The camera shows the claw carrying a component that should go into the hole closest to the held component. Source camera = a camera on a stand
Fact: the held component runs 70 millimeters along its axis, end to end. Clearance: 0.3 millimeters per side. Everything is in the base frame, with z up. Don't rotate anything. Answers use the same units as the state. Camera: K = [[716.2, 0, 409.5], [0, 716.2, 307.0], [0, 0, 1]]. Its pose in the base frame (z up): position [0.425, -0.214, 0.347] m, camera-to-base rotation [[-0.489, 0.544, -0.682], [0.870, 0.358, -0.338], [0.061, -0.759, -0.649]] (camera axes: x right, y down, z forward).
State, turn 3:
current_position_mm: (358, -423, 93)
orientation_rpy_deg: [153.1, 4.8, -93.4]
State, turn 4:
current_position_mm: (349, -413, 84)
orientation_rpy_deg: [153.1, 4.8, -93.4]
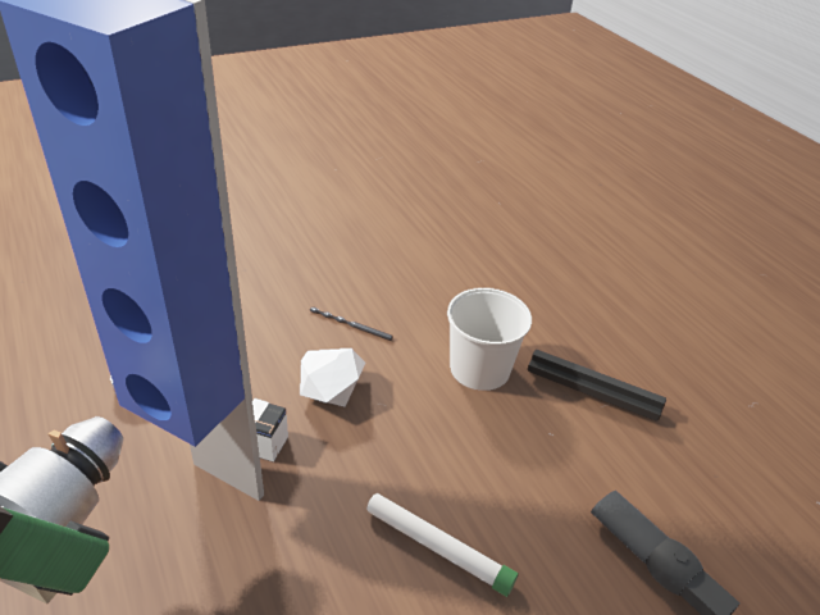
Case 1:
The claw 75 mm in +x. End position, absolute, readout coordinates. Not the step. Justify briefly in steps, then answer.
Now at (349, -413, 84)
Move by (75, 0, 0)
x: 349 + 75 = 424
y: -413 + 0 = -413
z: 84 + 0 = 84
Final answer: (424, -413, 84)
